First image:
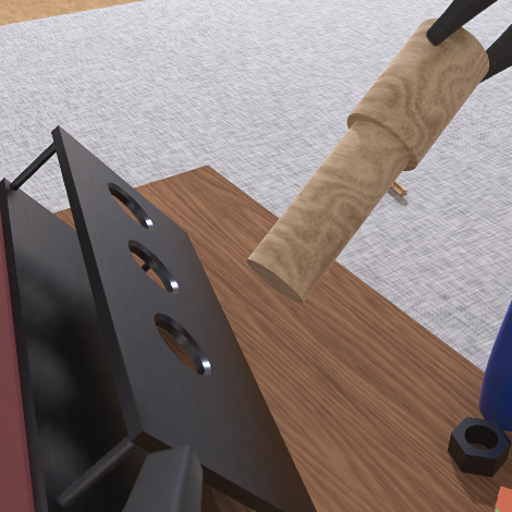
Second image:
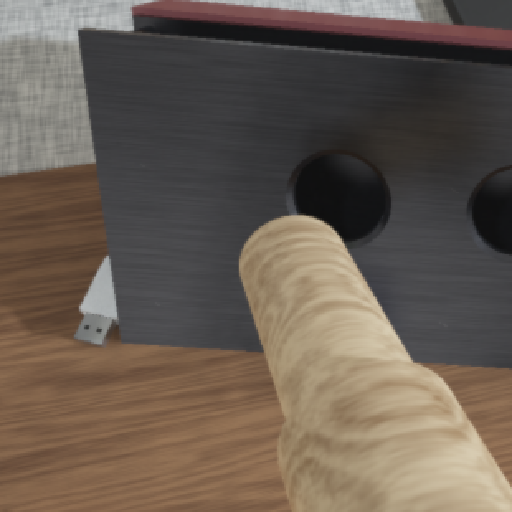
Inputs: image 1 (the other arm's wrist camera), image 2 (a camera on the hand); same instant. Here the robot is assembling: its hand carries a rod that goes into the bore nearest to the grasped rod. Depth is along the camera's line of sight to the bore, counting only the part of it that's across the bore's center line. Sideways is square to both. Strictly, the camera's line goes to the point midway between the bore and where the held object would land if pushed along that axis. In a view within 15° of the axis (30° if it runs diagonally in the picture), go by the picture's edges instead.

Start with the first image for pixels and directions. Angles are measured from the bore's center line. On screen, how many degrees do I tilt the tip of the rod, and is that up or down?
11°, up

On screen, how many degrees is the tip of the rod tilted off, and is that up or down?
11°, down

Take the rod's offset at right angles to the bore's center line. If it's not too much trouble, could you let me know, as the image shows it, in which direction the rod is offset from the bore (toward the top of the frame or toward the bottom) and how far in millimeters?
Toward the bottom of the frame, 6 mm

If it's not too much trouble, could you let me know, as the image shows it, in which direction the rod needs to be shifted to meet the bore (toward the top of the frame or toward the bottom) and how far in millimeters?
Toward the top of the frame, 6 mm

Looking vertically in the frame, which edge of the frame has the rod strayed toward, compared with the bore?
The bottom edge

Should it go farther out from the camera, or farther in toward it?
Farther out from the camera, 3 mm.

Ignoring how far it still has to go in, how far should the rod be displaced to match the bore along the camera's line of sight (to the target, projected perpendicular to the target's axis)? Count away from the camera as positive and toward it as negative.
+3 mm

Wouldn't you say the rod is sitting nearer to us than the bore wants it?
Yes

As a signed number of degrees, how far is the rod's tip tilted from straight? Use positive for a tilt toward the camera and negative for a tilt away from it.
+20°
